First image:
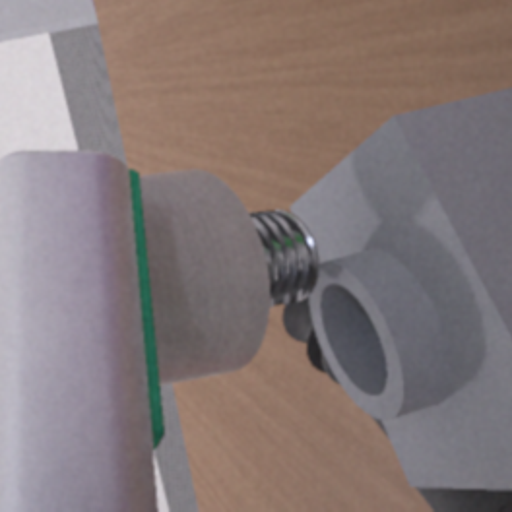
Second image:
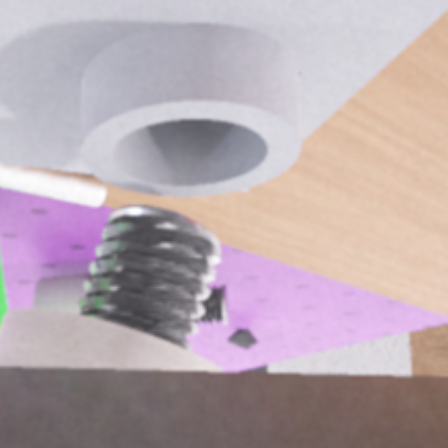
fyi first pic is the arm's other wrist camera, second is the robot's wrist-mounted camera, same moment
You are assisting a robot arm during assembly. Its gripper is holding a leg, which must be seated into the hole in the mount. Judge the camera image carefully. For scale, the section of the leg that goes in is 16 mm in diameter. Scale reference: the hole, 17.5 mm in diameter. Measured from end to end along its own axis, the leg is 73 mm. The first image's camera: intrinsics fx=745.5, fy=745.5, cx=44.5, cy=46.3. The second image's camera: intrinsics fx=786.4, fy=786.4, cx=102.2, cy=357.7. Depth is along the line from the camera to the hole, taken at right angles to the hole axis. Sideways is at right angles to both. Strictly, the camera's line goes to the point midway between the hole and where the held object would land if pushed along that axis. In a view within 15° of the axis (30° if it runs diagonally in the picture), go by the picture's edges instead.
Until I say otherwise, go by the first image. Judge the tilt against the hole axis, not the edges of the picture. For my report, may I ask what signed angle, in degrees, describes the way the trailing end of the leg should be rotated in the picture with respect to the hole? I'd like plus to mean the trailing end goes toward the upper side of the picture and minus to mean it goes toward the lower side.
-4°
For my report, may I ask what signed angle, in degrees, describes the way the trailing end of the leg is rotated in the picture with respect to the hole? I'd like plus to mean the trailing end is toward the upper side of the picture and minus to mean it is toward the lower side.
+4°
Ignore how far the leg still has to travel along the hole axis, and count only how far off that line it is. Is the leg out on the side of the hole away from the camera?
Yes
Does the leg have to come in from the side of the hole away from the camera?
Yes
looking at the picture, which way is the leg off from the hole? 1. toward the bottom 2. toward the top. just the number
2
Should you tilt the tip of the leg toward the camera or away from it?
toward
